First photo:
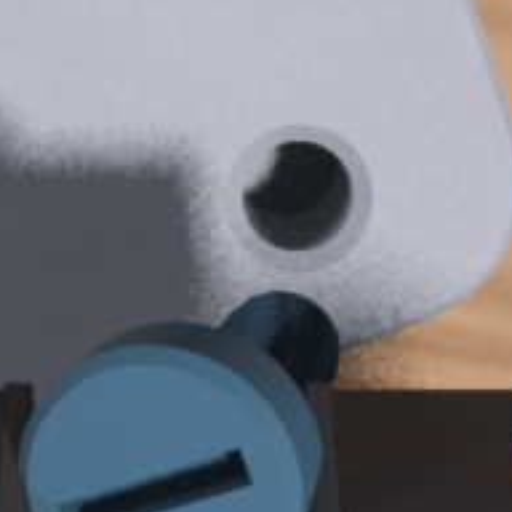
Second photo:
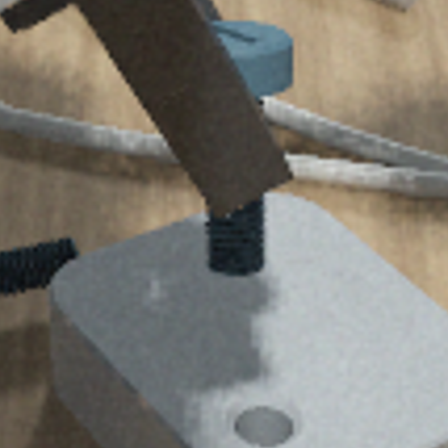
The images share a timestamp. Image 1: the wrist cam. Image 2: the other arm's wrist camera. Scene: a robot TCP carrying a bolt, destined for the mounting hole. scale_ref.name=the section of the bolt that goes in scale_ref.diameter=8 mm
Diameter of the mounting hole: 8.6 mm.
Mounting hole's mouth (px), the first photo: (298, 199)
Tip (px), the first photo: (282, 348)
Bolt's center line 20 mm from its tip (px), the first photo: (205, 436)
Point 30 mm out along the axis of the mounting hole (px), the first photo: (329, 284)
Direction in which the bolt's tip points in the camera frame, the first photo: [0.27, -0.35, 0.90]
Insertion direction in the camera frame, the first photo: [0.00, -0.35, 0.94]
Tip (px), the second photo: (236, 265)
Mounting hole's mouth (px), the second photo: (264, 419)
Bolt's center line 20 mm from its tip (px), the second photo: (233, 117)
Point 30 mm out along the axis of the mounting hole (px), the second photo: (279, 253)
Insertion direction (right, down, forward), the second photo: [-0.11, 0.72, 0.68]
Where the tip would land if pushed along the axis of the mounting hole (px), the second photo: (227, 411)
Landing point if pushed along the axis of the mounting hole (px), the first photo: (264, 263)
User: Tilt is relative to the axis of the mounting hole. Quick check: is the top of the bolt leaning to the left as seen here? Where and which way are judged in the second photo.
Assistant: Yes.
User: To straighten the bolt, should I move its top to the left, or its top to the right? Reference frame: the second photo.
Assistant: Top to the right
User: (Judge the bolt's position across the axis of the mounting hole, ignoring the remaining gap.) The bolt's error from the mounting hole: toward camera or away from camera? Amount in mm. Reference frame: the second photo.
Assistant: Away from camera, 1.1 mm.
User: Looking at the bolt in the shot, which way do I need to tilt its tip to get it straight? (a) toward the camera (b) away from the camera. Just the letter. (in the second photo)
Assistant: b
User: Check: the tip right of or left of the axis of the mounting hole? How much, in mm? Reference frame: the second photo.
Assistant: 5.5 mm left
